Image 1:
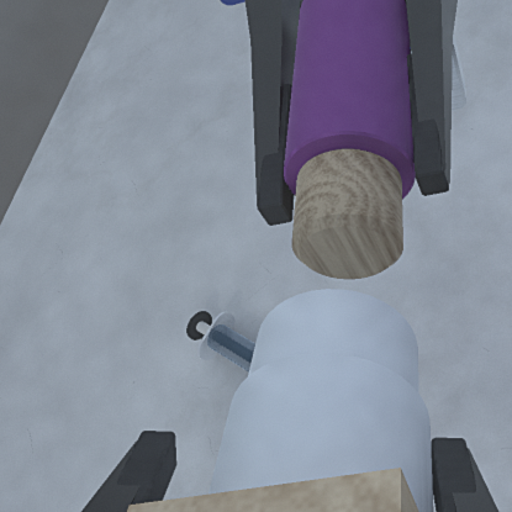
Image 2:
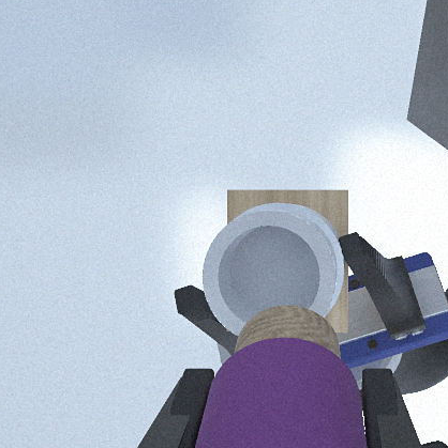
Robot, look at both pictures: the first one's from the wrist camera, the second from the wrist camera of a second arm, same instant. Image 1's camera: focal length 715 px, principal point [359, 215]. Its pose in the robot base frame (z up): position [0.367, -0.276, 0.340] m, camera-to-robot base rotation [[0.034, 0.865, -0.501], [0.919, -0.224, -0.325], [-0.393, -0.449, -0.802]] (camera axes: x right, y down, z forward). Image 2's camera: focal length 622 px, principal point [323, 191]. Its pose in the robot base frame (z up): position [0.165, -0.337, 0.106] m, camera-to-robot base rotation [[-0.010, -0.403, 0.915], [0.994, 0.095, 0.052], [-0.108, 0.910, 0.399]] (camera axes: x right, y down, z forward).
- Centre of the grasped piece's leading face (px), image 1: [337, 349]
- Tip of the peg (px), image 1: [347, 254]
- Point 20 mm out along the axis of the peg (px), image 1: [345, 332]
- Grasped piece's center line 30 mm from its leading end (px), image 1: [325, 460]
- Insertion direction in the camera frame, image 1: [0.01, -0.80, 0.60]
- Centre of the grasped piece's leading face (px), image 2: [268, 276]
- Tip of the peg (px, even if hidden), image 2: [288, 347]
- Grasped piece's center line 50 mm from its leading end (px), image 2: [286, 261]
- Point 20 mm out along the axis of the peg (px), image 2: [290, 310]
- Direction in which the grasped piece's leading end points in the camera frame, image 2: [-0.04, -0.03, -1.00]
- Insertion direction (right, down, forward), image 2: [0.02, 0.29, -0.96]
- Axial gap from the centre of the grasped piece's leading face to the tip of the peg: 17.7 mm
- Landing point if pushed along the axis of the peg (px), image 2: [264, 306]
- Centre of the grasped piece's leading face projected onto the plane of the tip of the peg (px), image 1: [339, 282]

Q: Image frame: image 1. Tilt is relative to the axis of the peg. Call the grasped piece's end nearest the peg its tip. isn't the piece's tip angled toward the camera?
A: no

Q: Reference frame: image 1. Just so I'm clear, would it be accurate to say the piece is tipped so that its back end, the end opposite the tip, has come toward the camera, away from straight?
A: Yes

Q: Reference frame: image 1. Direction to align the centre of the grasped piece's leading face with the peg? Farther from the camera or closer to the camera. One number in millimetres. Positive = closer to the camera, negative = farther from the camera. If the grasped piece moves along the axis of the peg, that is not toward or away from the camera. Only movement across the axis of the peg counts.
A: +12.7

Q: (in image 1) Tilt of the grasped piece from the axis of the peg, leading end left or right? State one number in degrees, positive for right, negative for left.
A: +3

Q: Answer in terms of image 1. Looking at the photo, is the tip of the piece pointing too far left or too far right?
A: It's pointing too far right.

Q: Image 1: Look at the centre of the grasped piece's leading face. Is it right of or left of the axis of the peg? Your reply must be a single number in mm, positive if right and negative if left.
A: -1.6

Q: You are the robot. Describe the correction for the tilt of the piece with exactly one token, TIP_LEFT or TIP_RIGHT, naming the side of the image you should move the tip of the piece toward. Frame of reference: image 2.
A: TIP_RIGHT

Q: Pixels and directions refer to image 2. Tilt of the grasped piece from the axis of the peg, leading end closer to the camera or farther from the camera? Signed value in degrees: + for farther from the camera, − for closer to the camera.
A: -18

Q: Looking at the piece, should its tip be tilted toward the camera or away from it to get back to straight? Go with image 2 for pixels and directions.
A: away
